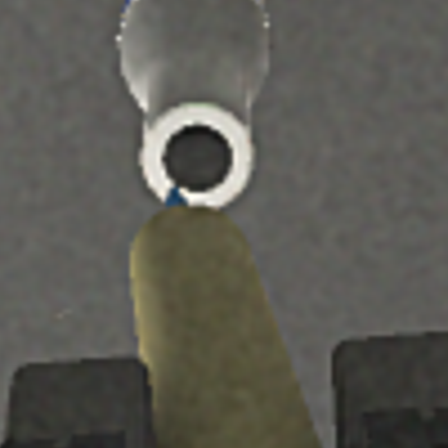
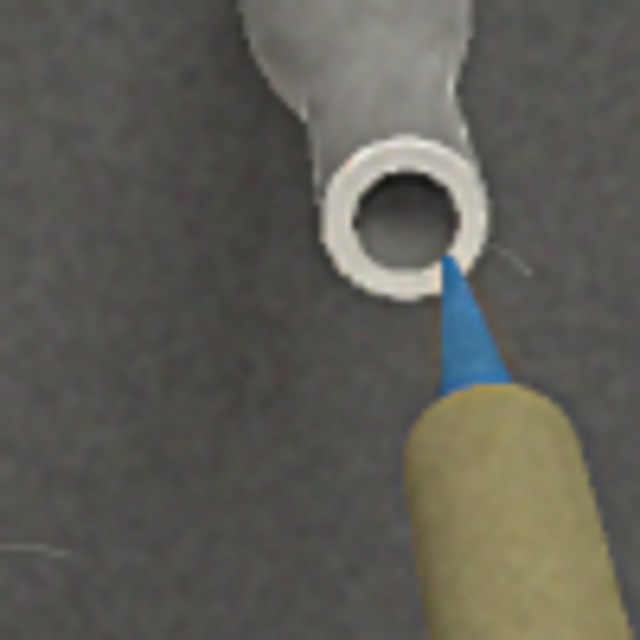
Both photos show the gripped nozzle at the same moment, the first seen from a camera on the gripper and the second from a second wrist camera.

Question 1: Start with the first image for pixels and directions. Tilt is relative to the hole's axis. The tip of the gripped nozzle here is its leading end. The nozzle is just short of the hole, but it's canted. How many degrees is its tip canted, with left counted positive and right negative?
+3°

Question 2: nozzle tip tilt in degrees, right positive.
-3

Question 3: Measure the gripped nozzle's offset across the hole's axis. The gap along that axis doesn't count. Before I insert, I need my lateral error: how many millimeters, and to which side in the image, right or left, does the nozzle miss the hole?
2.5 mm, left

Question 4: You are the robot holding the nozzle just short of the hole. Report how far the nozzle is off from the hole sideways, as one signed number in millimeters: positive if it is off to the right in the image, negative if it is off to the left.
-2.5 mm

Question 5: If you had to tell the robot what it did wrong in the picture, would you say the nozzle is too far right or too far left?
I'd say it's too far left.

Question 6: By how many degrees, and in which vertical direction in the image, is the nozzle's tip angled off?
3° down
